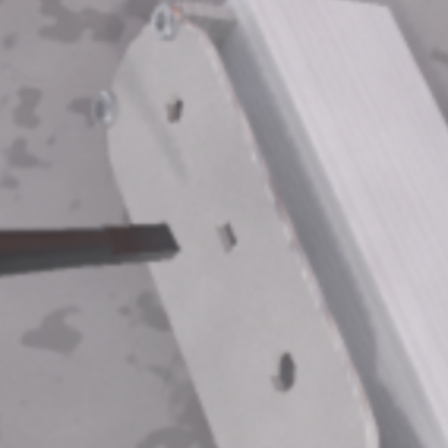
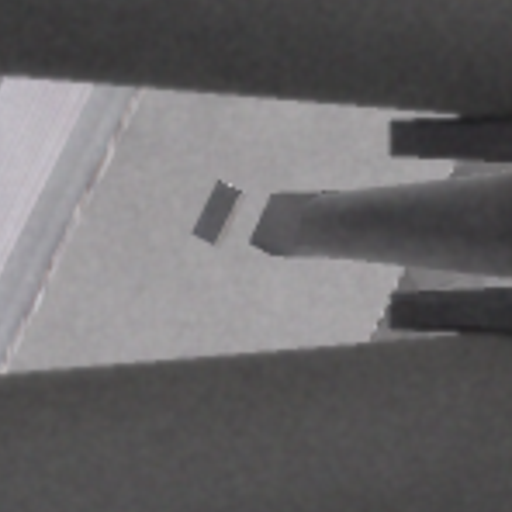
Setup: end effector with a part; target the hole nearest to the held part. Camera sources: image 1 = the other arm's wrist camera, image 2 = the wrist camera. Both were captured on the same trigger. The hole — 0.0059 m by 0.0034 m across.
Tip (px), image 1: (170, 241)
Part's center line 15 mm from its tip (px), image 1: (89, 246)
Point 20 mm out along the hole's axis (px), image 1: (113, 231)
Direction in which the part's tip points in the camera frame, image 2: [-0.51, 0.00, 0.86]
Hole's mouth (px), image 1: (226, 234)

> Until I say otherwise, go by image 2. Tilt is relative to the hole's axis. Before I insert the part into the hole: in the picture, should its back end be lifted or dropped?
Dropped

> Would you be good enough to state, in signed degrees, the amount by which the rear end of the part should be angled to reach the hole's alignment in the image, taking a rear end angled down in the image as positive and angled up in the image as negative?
+8°
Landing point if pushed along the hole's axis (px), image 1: (225, 242)
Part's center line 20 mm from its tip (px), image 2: (364, 224)
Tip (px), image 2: (270, 224)
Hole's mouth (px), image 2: (219, 213)
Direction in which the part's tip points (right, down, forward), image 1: [0.58, -0.05, 0.81]
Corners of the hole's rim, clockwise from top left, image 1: (225, 212), (237, 242), (227, 255), (214, 225)
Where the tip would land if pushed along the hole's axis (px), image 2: (231, 209)

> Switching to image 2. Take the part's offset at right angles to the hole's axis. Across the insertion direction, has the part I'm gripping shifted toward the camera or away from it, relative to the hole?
It has shifted away from the camera.
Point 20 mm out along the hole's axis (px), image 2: (300, 246)

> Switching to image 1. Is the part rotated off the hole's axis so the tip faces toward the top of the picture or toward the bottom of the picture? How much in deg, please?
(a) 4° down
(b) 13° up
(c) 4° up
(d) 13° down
c
